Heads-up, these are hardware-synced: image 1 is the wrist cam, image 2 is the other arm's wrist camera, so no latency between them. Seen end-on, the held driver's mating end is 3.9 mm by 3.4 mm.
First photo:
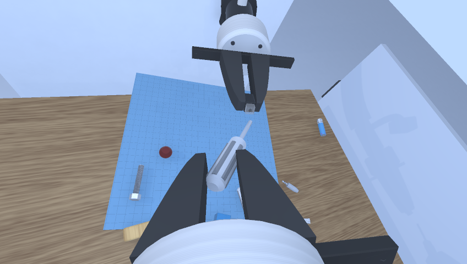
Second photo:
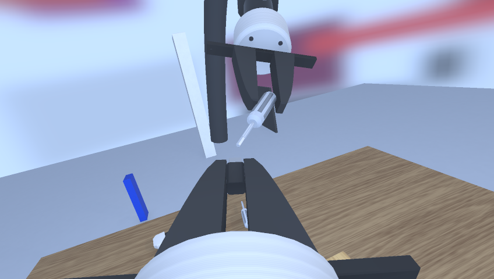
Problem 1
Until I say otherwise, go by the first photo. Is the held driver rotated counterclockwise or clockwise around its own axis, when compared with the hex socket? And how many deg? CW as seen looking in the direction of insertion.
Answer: Unclear from this view: somewhere between 10 degrees clockwise and 48 degrees counterclockwise. A closer look or another angle would help.

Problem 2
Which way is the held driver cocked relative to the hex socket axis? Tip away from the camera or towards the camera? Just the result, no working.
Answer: Away

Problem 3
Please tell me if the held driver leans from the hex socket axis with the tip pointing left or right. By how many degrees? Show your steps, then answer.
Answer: Tip at (250, 121)
50 mm back along its center line: (231, 154)
If it were straight, that would be at (259, 160)
The difference has a component of 25.5 px left
At about 1.27 px/mm, that's 25.5 / 1.27 = 20.1 mm
Its tail end leans asin(20.1 / 50) = 24° that way, so its tip points right
Answer: Right, 24 degrees
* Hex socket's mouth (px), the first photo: (250, 110)
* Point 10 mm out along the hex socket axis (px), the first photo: (251, 116)
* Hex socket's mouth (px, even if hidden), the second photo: (235, 162)
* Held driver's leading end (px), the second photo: (237, 145)
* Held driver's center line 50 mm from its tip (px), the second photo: (259, 113)
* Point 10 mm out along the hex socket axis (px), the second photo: (235, 152)
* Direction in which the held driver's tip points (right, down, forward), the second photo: [-0.38, 0.60, -0.70]
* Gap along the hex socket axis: 18.5 mm
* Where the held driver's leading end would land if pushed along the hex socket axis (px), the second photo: (238, 162)
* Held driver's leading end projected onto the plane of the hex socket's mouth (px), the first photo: (248, 110)
